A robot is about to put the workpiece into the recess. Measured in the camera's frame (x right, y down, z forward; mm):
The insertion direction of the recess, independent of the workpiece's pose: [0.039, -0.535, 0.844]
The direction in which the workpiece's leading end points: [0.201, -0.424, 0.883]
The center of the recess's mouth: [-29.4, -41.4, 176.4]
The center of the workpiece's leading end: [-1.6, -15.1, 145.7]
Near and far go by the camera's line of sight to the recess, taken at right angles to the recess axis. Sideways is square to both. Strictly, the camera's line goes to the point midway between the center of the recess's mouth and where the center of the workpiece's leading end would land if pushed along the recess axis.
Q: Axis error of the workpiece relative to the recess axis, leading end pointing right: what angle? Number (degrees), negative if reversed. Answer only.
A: 11

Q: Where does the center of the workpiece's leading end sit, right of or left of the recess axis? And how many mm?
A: Right, 29.6 mm

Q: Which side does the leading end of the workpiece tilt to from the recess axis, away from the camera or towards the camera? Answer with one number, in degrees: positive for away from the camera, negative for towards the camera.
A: 3
